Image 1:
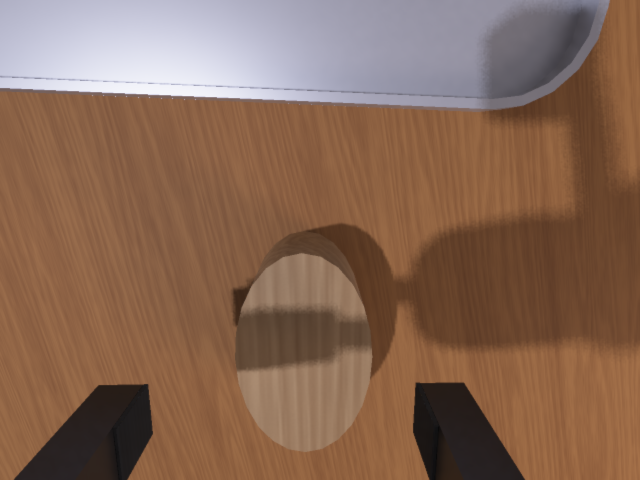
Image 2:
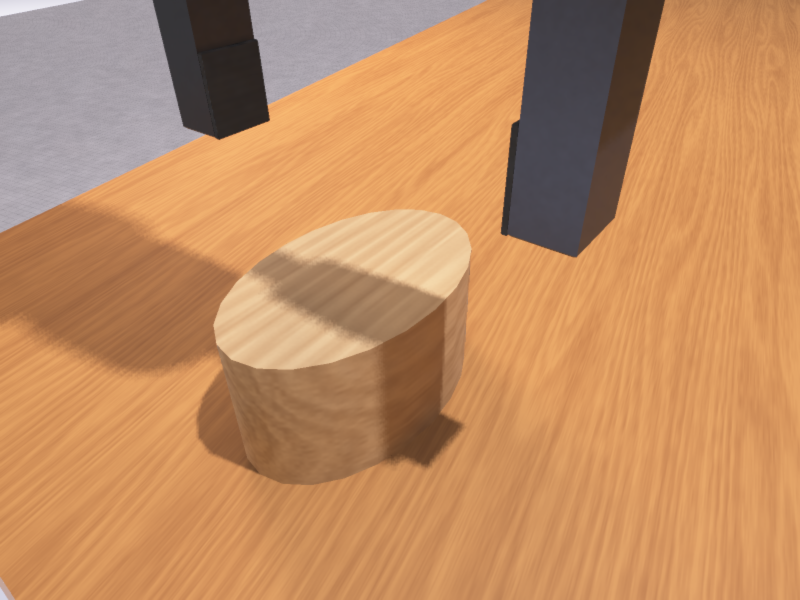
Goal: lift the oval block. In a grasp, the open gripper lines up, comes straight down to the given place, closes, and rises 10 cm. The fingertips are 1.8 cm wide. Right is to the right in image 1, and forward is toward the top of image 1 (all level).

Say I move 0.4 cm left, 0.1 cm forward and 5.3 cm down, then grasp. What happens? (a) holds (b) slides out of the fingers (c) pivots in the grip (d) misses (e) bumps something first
a
